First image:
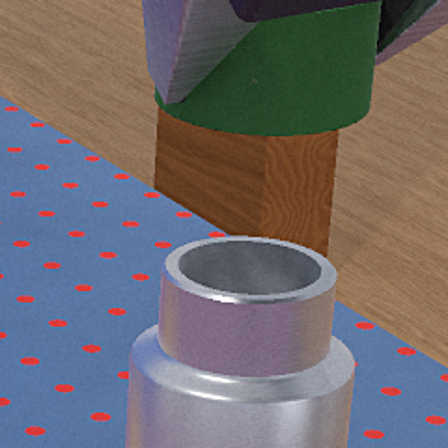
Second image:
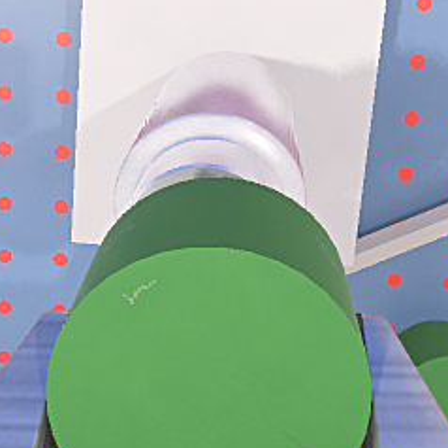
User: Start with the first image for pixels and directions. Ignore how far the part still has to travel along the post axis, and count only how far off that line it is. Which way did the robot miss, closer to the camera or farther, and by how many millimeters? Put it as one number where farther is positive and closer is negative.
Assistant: +6.6 mm
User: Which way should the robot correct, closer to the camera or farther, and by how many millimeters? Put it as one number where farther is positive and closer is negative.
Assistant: -6.6 mm
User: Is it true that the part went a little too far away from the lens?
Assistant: Yes
